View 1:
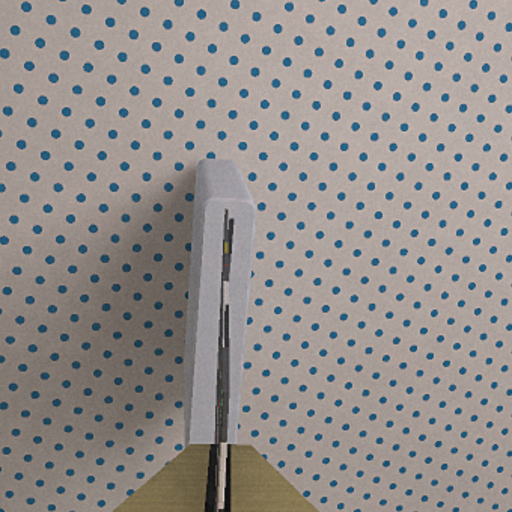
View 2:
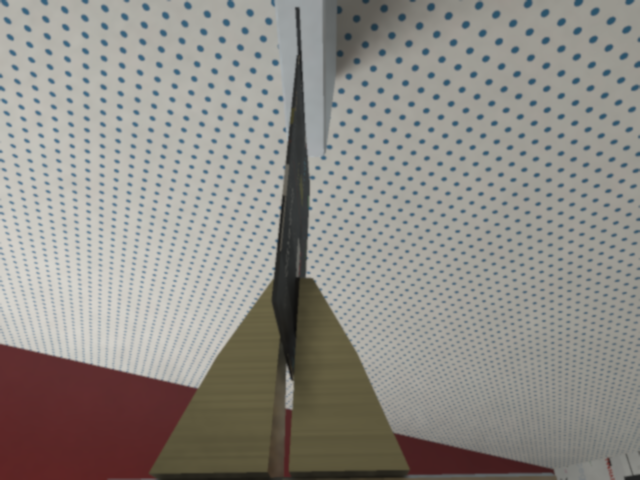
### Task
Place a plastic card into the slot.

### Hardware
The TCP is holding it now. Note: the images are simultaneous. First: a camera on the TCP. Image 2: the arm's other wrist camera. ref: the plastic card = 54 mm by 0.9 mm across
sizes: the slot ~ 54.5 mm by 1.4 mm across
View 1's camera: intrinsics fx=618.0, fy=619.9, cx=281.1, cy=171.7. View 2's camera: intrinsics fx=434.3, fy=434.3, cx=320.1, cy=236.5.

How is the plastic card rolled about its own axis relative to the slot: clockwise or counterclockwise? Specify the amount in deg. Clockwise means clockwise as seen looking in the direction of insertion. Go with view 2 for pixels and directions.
2° counterclockwise
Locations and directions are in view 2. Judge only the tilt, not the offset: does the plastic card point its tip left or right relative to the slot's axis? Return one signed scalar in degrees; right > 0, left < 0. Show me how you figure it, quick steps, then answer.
Tip at [304, 128]
50 mm back along its center line: [296, 239]
If it were straight, that would be at [283, 239]
The difference has a component of 13.2 px right
At about 3.62 px/mm, that's 13.2 / 3.62 = 3.6 mm
Its tail end leans asin(3.6 / 50) = 4° that way, so its tip points left
Final answer: -4
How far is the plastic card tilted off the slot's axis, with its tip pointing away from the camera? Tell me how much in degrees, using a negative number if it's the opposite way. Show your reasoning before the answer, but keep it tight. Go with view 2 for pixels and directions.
If it were straight, the plastic card would be seen about 37° from end-on
It's seen about 37° from end-on
Its tail end leans 37 - 37 = 0°
Final answer: 0
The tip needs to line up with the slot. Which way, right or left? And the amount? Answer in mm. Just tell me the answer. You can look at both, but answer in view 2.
4.0 mm left
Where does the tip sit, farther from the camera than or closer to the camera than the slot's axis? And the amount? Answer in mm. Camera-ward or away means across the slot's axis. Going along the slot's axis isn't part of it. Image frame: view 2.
6.6 mm farther
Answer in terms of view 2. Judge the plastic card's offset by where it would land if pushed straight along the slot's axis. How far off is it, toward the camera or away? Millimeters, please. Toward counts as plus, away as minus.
-6.6 mm
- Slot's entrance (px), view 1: [224, 306]
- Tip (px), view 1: [221, 304]
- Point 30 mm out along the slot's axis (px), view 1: [233, 356]
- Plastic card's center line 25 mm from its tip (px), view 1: [221, 349]
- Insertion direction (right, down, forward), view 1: [-0.16, -0.22, 0.96]
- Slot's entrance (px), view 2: [301, 86]
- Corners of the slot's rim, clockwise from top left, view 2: [295, 9], [299, 10], [306, 145], [302, 144]
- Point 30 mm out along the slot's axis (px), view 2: [290, 138]
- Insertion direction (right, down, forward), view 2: [0.09, -0.77, 0.63]
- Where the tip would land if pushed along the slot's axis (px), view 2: [308, 104]
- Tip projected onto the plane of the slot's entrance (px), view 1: [218, 283]
